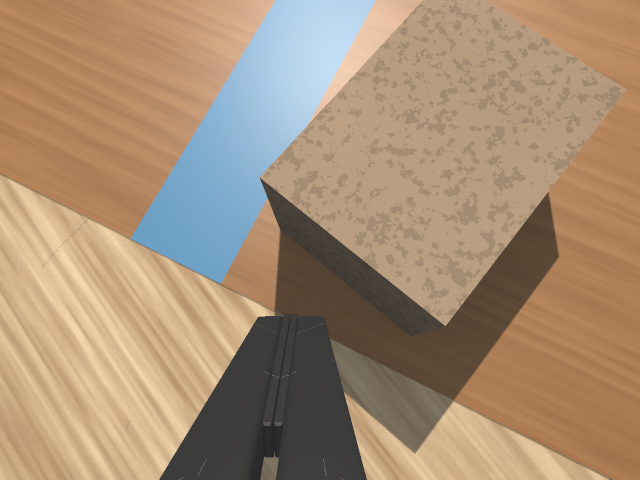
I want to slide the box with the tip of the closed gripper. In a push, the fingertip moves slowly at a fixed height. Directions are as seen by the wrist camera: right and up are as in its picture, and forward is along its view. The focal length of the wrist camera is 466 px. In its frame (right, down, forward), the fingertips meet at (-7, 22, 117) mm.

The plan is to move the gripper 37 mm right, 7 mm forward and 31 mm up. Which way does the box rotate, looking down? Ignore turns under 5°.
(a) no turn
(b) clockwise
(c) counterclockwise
c
